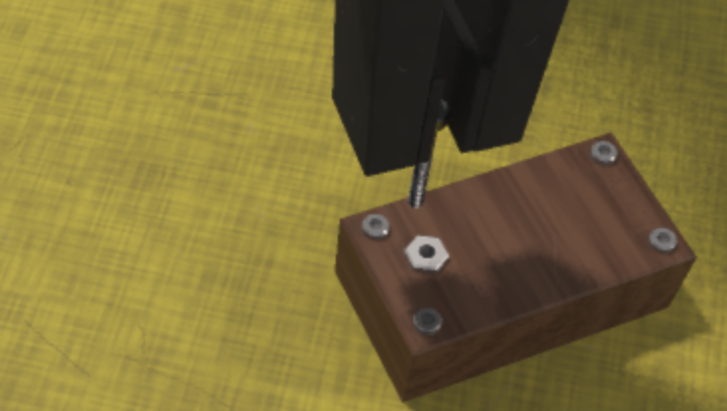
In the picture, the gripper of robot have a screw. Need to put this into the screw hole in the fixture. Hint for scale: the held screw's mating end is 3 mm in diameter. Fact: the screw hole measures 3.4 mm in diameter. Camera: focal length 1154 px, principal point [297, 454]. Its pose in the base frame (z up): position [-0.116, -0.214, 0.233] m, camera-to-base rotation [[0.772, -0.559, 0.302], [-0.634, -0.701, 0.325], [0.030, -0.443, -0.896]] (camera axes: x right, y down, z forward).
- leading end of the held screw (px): [415, 202]
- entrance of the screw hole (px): [427, 251]
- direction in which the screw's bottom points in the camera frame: [-0.03, 0.44, 0.90]
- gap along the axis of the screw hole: 16.6 mm
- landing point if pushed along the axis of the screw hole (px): [405, 255]
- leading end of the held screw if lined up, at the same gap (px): [438, 198]
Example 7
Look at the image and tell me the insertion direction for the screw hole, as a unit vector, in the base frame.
[0.00, 0.00, -1.00]
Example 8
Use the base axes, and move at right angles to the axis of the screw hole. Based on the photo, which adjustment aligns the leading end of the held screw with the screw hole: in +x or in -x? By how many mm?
4.0 mm +x
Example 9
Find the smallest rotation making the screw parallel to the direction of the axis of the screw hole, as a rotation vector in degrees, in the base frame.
[0, 0, 0]
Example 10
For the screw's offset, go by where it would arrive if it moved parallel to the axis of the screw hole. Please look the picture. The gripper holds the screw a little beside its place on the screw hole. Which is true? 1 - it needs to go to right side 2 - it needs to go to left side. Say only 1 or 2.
1
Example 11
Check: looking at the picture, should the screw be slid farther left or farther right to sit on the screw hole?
Farther right
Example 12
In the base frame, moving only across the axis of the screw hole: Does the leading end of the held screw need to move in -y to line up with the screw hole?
yes
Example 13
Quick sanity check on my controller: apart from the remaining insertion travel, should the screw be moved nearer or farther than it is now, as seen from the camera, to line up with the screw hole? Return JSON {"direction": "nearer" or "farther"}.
{"direction": "farther"}
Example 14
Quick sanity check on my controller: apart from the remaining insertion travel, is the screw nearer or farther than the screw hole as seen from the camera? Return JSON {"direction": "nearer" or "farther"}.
{"direction": "nearer"}
